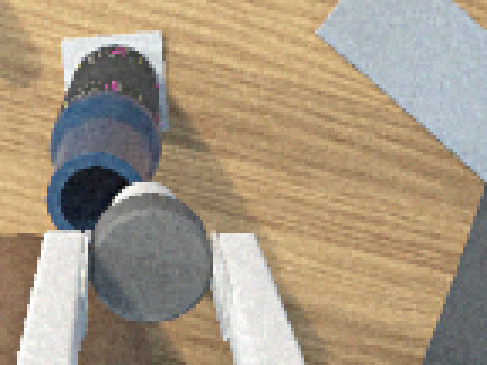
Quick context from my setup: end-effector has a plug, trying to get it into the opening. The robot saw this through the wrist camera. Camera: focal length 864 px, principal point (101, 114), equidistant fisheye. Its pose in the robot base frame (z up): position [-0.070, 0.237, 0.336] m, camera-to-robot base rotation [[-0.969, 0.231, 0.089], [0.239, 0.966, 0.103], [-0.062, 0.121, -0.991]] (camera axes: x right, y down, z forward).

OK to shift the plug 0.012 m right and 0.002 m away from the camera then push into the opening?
Not yet. That move goes the wrong way. Swing the plug's back end 3 degrees away from the camera, pivoting on its tip. Move the plug 0.012 m left and 0.002 m away from the camera. Then push it straight in.
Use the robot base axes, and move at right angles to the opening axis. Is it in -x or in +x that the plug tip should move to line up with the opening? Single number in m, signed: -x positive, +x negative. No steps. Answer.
-0.012
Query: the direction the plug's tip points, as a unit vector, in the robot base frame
[0.02, -0.10, -0.99]
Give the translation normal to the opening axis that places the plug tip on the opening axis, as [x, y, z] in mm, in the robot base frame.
[11.9, -2.1, 0.0]
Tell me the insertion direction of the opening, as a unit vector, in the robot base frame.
[-0.02, -0.13, -0.99]
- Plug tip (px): (146, 215)
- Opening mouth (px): (96, 201)
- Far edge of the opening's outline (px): (94, 236)
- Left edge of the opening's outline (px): (59, 198)
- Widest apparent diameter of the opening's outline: 75 px
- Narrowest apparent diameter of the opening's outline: 70 px
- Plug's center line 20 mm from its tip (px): (149, 246)
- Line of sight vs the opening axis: 20 degrees
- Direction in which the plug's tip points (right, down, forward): [0.02, -0.21, 0.98]
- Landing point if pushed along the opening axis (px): (146, 199)
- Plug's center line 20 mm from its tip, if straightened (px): (145, 250)
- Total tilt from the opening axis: 3 degrees
